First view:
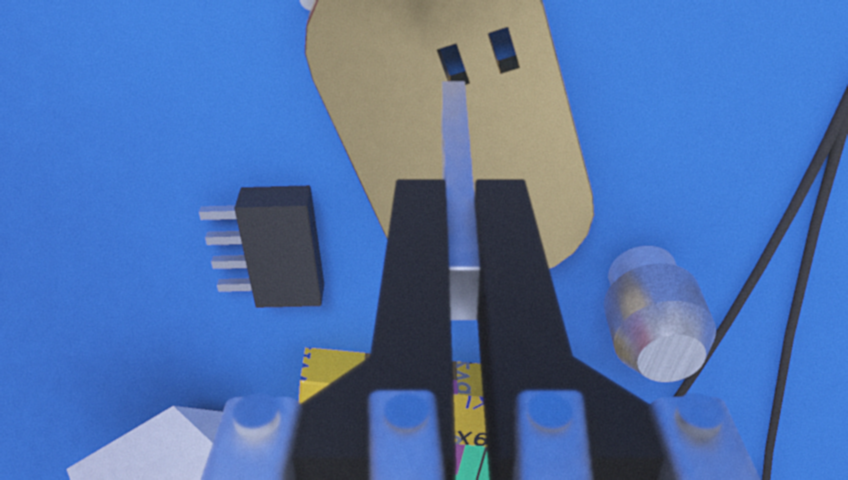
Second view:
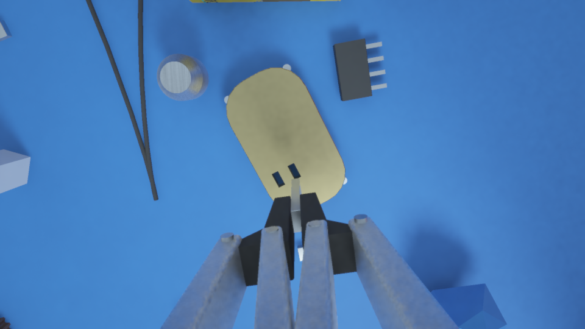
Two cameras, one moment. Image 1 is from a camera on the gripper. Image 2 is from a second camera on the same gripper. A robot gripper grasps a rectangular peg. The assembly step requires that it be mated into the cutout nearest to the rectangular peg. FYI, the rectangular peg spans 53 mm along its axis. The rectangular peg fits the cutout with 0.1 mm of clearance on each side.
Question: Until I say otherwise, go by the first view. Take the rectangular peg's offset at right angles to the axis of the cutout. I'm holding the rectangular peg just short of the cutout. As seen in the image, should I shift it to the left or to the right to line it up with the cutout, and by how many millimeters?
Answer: To the right, 0.7 mm

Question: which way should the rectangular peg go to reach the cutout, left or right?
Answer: right

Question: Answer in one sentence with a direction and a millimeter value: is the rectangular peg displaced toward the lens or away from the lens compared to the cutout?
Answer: It is displaced 3.4 mm toward the lens.

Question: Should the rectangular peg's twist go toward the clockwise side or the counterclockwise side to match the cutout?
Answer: counterclockwise

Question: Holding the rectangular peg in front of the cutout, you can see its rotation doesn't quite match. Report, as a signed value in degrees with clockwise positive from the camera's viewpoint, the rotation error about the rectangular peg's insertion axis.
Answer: +19 degrees

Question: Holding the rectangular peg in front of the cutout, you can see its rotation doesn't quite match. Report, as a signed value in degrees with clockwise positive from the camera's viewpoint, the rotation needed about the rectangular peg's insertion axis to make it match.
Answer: -19 degrees
